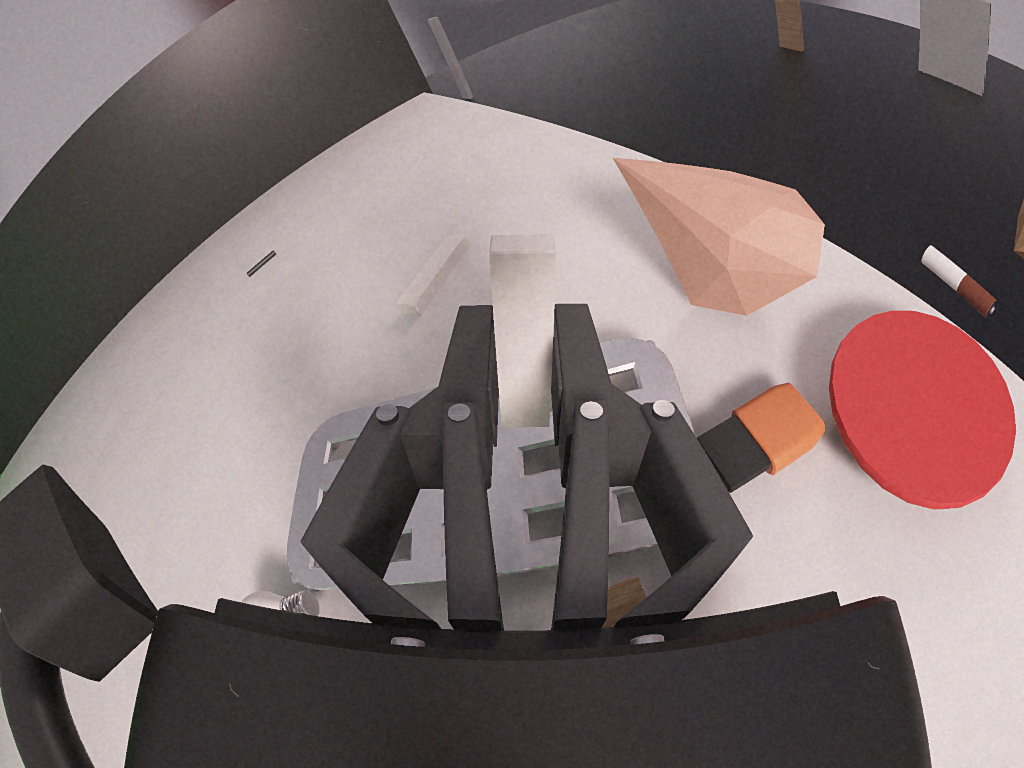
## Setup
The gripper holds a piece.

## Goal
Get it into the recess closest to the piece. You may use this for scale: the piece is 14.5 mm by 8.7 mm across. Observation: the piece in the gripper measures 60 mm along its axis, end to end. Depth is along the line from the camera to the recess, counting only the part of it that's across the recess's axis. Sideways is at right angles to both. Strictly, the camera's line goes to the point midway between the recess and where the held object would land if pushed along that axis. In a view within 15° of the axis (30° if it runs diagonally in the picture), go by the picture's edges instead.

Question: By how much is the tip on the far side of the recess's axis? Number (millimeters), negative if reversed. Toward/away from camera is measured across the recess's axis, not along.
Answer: 3.5
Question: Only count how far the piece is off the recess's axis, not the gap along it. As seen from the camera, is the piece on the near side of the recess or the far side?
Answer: far
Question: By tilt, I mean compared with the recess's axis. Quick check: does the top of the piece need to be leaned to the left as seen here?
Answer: Yes.
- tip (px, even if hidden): (525, 417)
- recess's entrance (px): (543, 457)
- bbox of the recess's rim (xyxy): [521, 439, 567, 474]
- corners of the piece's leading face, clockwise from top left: (503, 408), (546, 407), (547, 426), (503, 427)
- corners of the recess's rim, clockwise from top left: (521, 449), (563, 439), (567, 464), (523, 474)
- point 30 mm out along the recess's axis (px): (515, 411)
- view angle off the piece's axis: 39.9 degrees
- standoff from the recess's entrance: 20.5 mm
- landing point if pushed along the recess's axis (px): (543, 447)
